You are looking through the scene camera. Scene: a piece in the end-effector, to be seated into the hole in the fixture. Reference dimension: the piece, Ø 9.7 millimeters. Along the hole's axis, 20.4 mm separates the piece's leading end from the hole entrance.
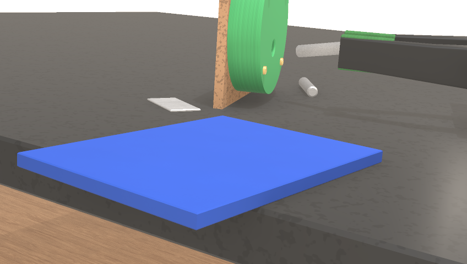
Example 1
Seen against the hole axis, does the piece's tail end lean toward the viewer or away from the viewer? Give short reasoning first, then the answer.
If it were straight, the piece would be seen about 81° from end-on
It's seen about 52° from end-on
Its tail end leans 81 - 52 = 29° toward the viewer, so its tip points away from the viewer
So: toward

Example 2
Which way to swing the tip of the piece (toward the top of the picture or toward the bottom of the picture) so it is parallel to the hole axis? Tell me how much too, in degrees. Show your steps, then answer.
Tip at [298, 51]
30 mm back along its center line: [328, 49]
If it were straight, that would be at [335, 54]
The difference has a component of 4.9 px toward the top of the picture
At about 1.28 px/mm, that's 4.9 / 1.28 = 3.8 mm
Its tail end leans asin(3.8 / 30) = 7° that way, so its tip points toward the bottom of the picture
So: up, 7°

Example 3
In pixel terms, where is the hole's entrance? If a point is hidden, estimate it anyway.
[273, 47]

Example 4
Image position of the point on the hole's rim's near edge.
[271, 47]

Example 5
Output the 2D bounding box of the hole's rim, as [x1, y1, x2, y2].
[271, 39, 275, 55]

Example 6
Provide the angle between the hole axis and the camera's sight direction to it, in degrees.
79°

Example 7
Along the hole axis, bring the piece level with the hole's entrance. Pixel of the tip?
[273, 49]
